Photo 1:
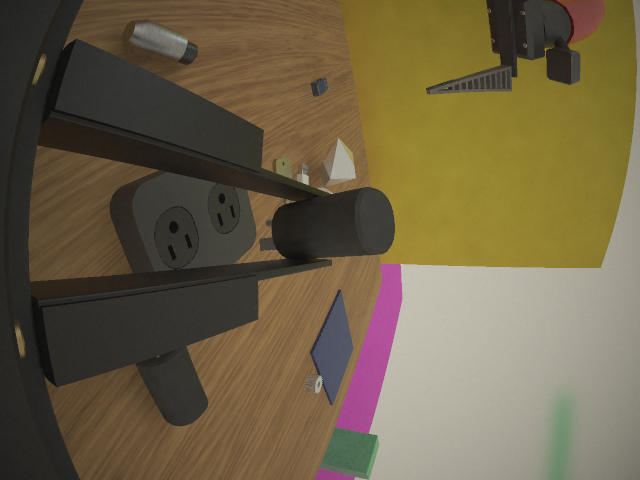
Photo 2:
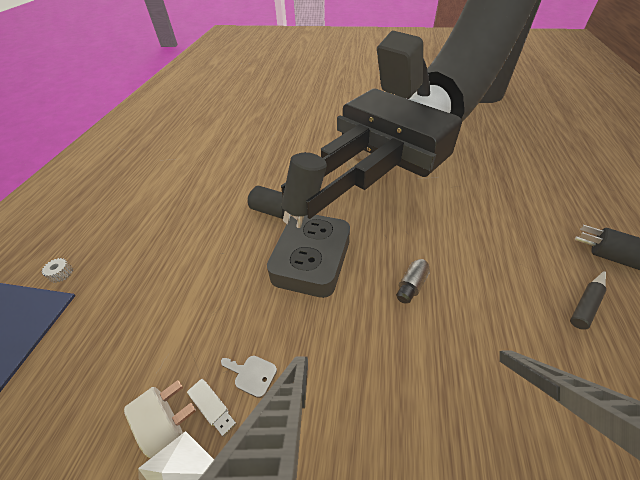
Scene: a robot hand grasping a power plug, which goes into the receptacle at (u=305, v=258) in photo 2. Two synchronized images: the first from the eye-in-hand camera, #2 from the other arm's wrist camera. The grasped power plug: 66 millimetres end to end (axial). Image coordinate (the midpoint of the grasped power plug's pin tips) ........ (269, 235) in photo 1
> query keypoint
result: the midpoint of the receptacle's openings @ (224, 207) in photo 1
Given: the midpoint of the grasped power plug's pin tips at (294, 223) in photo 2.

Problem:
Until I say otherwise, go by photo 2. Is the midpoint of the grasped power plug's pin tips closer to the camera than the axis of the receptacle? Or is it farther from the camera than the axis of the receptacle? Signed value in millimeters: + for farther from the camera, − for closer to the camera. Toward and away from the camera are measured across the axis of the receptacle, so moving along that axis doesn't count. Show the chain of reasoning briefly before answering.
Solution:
Photo 2: tip at (294, 223), receptacle at (305, 258)
Photo 1: tip at (269, 235), receptacle at (224, 207)
Let g be the gap along the axis, d the offset away from photo 2's camera, and s the offset to the right in photo 2
s ≈ -7.1 mm
In photo 2 it looks 33.5 mm out along the axis: 0.63 g + 0.78 d + 0.01 s = 33.5
In photo 1 it looks 22.9 mm out along the axis: 0.76 g - 0.47 d - 0.45 s = 22.9
Solving: g = 35.0 mm, d = 14.7 mm
Answer: 14.7
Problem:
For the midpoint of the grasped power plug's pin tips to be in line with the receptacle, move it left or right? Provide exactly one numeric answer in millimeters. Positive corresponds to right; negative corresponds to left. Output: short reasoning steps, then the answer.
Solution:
Tip at (294, 223), receptacle at (305, 258)
Gap along the axis ≈ 35.2 mm
Pushed straight in, it lands at (297, 248)
Its miss has a component of 7.1 px left
Scale that way ≈ 1.01 px/mm
Offset = 7.1 / 1.01 = 7.0 mm
Answer: 7.0
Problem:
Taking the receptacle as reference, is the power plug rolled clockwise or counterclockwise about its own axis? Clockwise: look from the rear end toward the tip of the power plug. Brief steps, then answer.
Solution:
Across its tip, its midline runs from (288, 218) to (300, 228)
Matched to the receptacle, that would run from (286, 220) to (302, 226)
So it's rolled about 27° clockwise
Answer: Clockwise
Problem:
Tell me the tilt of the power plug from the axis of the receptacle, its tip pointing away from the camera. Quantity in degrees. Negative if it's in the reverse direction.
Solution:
-6
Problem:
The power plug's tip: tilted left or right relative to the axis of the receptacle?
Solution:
Left
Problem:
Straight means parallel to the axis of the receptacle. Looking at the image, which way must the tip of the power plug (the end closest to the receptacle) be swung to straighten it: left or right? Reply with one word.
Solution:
right
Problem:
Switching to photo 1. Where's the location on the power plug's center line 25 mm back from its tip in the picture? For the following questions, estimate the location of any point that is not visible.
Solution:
(303, 230)
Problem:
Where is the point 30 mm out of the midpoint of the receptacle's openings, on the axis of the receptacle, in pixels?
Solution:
(266, 206)
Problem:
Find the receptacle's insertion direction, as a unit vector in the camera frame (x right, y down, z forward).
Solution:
[-0.93, -0.02, 0.36]
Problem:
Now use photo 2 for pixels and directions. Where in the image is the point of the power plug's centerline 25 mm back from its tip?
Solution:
(299, 201)
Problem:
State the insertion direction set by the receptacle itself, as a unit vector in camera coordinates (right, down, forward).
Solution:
[0.03, 0.67, 0.74]
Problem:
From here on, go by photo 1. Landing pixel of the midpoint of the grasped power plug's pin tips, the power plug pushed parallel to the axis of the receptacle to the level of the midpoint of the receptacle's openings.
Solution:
(219, 234)
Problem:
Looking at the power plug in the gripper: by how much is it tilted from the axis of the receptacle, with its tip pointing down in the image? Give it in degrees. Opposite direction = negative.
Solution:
7
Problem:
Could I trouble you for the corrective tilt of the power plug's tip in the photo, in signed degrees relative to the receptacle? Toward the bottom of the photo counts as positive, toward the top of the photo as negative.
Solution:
-7°
